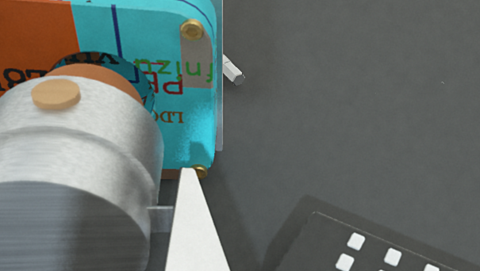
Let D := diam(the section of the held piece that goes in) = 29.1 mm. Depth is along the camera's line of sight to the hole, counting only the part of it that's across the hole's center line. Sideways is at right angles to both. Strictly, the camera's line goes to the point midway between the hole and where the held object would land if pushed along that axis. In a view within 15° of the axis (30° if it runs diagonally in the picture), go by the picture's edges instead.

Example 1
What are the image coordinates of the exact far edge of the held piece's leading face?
(79, 139)

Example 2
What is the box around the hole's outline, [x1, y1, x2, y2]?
[49, 53, 154, 132]

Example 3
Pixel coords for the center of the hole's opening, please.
(102, 95)

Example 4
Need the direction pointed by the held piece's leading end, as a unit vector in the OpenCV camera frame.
[-0.14, -0.66, 0.74]

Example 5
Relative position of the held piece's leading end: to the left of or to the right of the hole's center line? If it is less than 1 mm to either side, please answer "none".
left

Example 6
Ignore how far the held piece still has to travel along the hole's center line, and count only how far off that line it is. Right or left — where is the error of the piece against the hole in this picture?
Left

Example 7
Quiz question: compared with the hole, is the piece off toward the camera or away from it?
Toward it

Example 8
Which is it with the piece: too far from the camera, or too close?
Too close to the camera, 5.0 mm.

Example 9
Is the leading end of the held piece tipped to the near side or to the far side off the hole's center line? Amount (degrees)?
far side, 3 deg

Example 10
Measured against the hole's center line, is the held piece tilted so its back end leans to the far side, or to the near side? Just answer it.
near side

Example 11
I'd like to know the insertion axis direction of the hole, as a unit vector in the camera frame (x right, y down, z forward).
[-0.10, -0.68, 0.72]

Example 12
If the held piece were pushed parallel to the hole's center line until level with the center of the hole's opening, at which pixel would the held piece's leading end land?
(100, 81)

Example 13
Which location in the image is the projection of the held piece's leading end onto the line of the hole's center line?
(94, 119)

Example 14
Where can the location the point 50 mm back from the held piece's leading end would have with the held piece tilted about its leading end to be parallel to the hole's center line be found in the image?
(41, 244)

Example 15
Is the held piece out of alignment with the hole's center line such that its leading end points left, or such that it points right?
left

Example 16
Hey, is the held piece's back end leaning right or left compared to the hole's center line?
right

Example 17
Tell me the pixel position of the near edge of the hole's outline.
(116, 57)

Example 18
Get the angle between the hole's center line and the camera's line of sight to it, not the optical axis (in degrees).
40 deg
